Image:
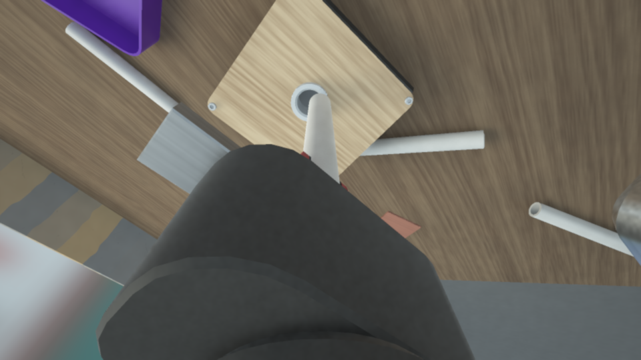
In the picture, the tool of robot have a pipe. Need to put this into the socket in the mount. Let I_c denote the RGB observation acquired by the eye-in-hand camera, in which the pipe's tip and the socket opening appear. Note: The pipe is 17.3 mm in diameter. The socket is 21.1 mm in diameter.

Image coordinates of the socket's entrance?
(309, 103)

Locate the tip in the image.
(319, 104)

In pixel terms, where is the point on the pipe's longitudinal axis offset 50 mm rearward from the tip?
(319, 125)

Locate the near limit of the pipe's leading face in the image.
(320, 93)

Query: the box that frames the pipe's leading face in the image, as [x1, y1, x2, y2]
[309, 93, 330, 114]

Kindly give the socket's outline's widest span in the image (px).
26 px

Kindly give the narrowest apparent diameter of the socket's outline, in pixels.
25 px

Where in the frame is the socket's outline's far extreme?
(309, 116)

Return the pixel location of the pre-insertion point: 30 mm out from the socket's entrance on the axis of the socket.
(308, 114)

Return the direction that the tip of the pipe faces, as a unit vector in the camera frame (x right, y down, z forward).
[0.00, -0.50, 0.86]

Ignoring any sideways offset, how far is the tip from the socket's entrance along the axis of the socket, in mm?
Can't tell exactly at this size: roughly 0 to 26 mm. A closer look would help.

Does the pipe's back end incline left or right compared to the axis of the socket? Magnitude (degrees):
0.0°

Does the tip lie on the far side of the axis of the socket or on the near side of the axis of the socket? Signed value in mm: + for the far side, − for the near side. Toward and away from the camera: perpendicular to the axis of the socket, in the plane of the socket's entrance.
-1

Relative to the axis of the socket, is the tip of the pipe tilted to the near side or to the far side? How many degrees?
0.0°
